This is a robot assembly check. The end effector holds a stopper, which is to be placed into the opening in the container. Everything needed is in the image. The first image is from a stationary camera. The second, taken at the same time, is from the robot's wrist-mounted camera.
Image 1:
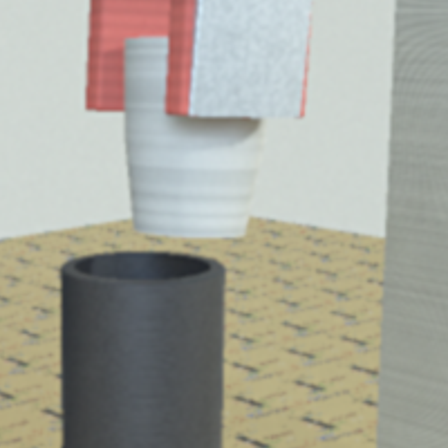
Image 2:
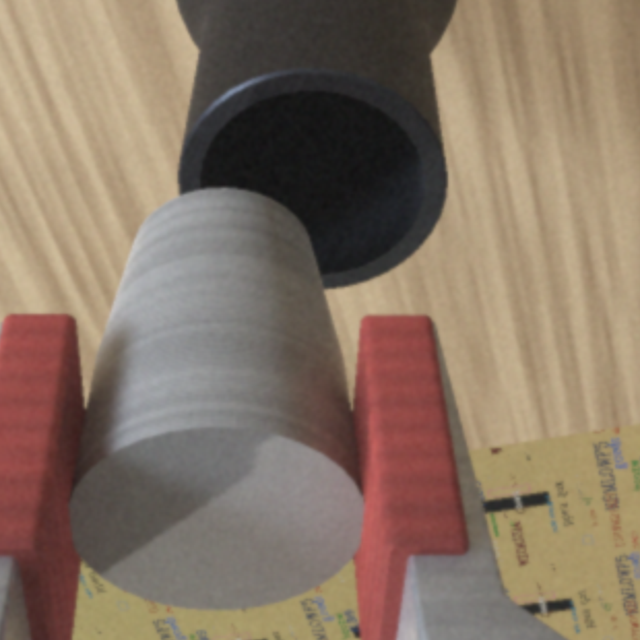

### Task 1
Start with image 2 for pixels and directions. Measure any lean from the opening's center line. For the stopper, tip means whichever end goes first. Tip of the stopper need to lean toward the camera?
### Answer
No

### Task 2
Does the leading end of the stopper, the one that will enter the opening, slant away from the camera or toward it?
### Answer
toward

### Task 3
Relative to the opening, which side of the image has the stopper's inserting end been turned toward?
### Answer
Left

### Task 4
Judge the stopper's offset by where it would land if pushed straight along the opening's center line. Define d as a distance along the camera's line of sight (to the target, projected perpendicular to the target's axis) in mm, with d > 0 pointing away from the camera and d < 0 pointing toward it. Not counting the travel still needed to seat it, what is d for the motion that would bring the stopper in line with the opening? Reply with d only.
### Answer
-5.2

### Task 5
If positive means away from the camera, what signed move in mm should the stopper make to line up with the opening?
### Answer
-5.2 mm

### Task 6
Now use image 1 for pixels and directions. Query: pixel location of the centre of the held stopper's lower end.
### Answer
[188, 231]

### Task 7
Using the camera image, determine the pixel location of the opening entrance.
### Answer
[142, 265]

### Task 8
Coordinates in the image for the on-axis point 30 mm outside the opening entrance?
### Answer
[142, 120]

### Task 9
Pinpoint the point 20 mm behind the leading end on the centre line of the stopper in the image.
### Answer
[194, 130]

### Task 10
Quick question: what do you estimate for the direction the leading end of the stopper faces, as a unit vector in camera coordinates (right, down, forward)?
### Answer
[-0.02, 0.99, 0.14]

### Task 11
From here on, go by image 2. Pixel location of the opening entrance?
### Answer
[312, 187]

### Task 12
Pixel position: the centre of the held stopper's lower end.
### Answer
[222, 257]

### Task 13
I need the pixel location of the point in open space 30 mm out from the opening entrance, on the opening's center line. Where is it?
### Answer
[309, 353]

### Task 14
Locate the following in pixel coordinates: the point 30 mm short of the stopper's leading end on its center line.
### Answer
[218, 460]

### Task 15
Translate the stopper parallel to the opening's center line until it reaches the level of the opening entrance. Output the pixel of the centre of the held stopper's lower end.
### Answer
[227, 215]

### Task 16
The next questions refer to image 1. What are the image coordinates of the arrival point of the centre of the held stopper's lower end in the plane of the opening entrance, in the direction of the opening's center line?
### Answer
[188, 273]
